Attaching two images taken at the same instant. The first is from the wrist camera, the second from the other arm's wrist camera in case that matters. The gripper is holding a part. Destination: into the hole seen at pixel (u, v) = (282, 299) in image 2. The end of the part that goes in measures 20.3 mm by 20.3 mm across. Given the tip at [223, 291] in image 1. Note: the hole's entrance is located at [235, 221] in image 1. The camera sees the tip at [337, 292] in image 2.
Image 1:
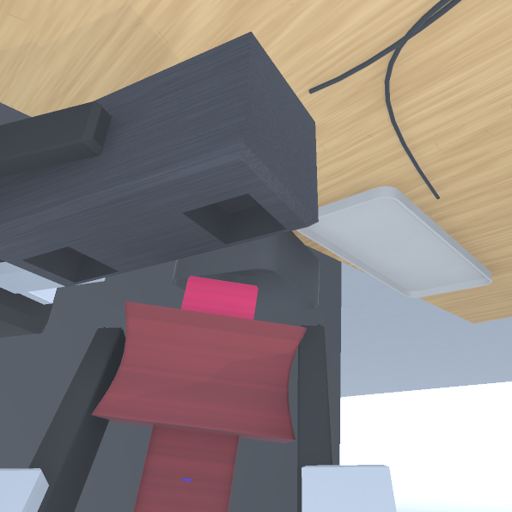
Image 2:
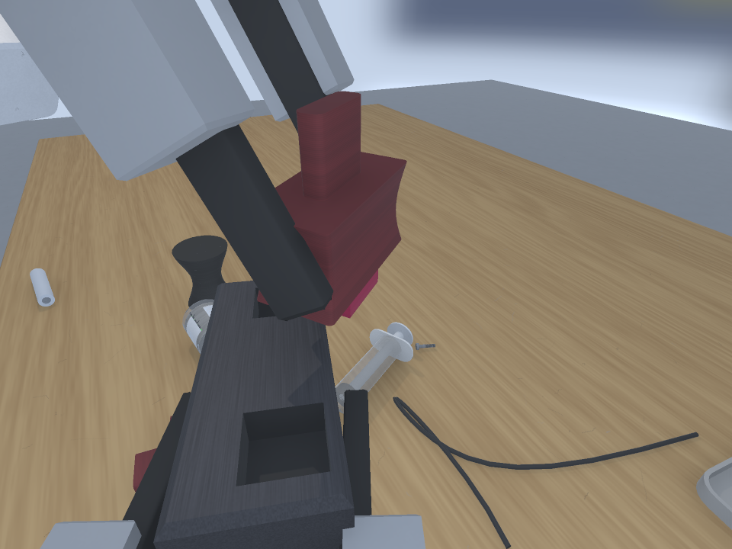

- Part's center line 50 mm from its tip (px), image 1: [187, 477]
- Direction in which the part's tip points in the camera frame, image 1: [0.10, -0.87, 0.49]
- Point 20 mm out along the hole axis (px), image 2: [277, 251]
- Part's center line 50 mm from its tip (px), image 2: [332, 143]
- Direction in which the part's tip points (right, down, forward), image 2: [-0.01, 0.81, 0.59]
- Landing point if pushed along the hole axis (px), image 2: [338, 319]
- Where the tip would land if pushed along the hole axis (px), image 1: [226, 259]

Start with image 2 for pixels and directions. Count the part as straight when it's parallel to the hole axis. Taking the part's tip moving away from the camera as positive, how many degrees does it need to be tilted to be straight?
-7°

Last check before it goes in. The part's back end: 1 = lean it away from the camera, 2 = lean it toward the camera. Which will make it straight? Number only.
1

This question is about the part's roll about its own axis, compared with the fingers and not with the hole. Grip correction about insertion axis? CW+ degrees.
-10°

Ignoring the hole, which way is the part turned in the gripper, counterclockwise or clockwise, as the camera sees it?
It's turned clockwise in the gripper.

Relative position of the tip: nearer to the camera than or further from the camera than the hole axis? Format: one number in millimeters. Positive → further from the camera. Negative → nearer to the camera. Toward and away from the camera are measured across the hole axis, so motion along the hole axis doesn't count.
-15.7

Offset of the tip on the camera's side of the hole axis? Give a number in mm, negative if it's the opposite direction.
15.7

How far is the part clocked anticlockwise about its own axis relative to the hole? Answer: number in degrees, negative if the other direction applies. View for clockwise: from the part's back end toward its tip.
-36

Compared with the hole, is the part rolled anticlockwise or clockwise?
Clockwise

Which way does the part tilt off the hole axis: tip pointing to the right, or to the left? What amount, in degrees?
0°

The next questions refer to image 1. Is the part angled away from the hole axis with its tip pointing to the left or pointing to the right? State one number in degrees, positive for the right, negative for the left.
6

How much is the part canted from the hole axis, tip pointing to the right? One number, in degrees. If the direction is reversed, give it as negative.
6

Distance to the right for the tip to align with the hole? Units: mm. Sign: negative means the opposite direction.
2.0

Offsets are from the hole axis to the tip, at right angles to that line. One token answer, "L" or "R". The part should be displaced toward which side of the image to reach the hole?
R
